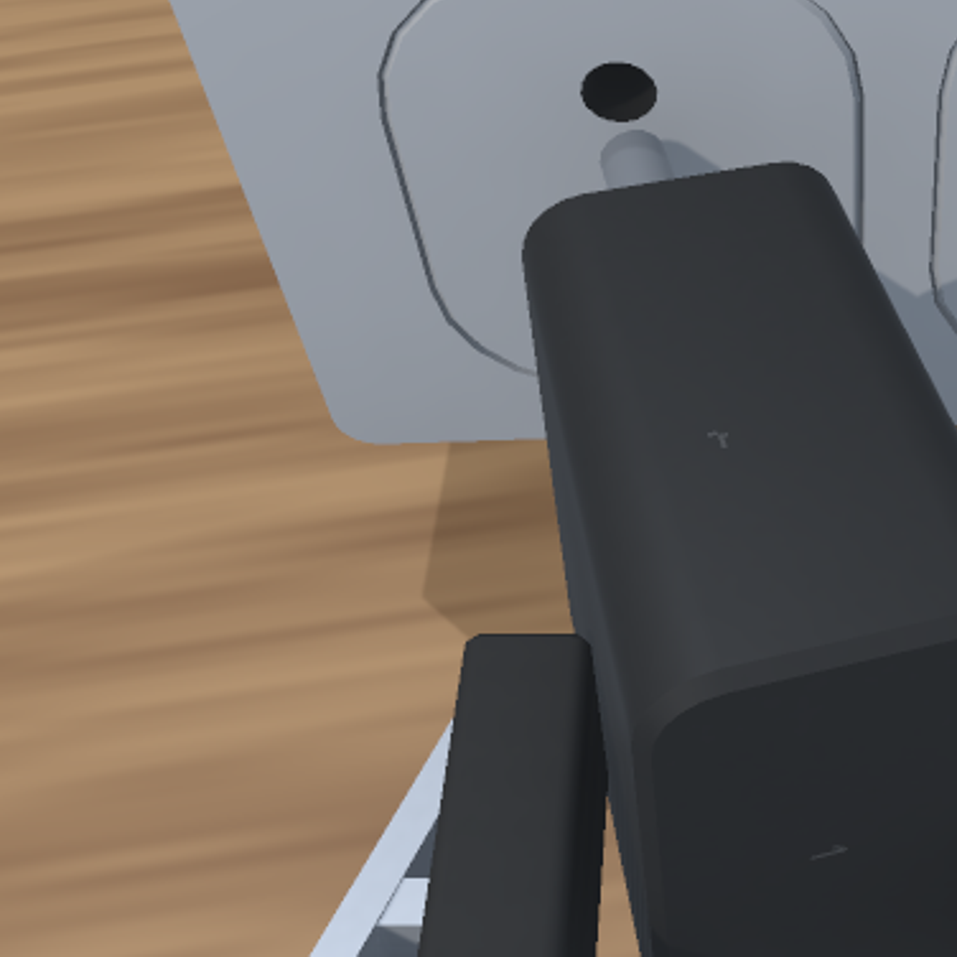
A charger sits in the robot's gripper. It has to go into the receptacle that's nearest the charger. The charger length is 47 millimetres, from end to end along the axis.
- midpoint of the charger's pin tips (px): [638, 262]
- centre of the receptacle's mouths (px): [634, 200]
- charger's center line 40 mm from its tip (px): [800, 766]
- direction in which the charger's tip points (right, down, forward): [-0.25, -0.60, 0.76]
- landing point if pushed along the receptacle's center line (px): [640, 240]

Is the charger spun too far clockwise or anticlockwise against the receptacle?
clockwise

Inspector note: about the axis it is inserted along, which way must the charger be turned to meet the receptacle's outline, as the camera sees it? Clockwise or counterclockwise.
counterclockwise

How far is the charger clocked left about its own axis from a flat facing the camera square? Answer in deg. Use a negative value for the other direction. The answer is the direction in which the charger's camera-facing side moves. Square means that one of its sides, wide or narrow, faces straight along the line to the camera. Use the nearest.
-10

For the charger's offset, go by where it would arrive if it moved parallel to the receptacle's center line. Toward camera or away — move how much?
3.9 mm toward the camera.

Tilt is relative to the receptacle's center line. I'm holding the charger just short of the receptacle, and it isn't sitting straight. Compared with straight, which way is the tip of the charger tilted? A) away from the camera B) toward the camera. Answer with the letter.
A

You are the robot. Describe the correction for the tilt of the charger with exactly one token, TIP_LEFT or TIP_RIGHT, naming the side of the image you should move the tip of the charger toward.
TIP_RIGHT

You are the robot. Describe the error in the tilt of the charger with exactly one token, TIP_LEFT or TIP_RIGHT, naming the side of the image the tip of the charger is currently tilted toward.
TIP_LEFT
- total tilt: 15°
